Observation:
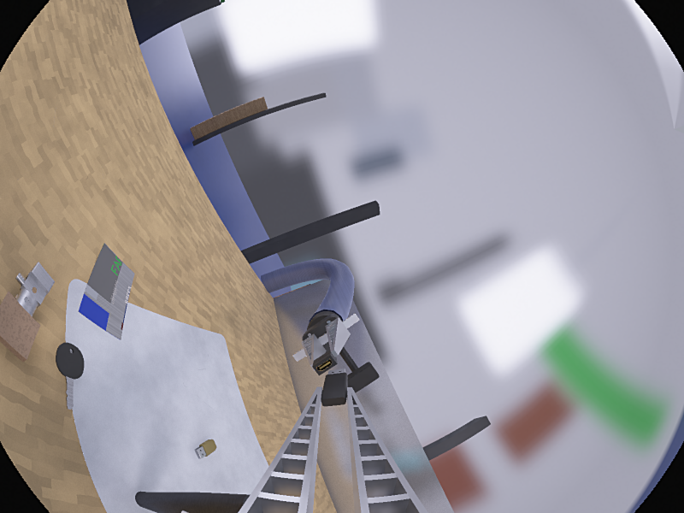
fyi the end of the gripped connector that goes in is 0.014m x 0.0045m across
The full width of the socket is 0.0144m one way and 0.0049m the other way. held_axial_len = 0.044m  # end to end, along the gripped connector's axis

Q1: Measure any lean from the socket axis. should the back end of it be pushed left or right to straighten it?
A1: right

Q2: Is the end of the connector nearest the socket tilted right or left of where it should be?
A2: right

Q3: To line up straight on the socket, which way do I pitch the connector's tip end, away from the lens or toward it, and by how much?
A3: Away from the lens, 12°

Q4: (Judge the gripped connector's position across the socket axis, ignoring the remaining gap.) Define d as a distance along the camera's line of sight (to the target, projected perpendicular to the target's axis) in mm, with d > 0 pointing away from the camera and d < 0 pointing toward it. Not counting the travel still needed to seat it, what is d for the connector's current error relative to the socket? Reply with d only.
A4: 2.9

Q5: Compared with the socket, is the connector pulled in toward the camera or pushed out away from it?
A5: Pushed out

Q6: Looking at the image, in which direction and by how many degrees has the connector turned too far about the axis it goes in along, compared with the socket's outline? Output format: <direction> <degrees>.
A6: clockwise 24

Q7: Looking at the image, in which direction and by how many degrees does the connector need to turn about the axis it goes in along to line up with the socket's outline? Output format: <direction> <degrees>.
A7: counterclockwise 24

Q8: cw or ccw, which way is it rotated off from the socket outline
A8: cw

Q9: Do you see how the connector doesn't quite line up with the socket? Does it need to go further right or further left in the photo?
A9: It needs to go further left.

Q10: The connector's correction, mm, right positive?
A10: -10.6 mm

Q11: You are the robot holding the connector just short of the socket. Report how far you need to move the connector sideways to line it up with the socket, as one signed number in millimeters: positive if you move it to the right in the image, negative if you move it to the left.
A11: -10.6 mm
